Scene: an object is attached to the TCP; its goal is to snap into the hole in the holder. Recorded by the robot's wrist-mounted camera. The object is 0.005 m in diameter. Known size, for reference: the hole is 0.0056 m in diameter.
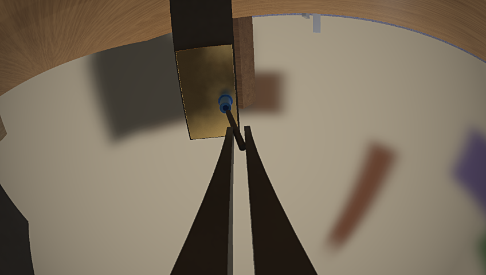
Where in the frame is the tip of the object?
[228, 112]

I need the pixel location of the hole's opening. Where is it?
[225, 108]

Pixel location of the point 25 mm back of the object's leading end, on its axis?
[232, 122]

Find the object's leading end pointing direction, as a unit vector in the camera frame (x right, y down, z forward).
[-0.22, -0.48, 0.85]

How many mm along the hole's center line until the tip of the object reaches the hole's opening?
Can't tell exactly at this size: about 0 to 12 mm. A closer look would help.

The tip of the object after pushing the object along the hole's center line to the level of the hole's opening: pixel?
[228, 111]

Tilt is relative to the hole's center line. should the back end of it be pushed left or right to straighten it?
left

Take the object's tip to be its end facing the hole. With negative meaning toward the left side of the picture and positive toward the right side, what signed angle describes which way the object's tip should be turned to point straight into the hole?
+7°

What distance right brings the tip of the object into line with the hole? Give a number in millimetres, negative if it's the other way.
-2.4

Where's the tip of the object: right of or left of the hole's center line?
Right

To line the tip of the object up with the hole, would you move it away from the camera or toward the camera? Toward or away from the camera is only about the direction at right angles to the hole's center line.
Toward

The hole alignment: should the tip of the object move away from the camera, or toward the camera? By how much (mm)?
3.1 mm toward
